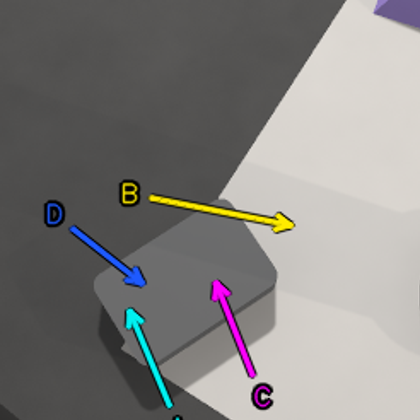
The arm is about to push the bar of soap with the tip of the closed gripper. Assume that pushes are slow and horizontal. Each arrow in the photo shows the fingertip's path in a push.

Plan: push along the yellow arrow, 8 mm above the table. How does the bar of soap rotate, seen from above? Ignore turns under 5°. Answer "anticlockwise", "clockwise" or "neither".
clockwise
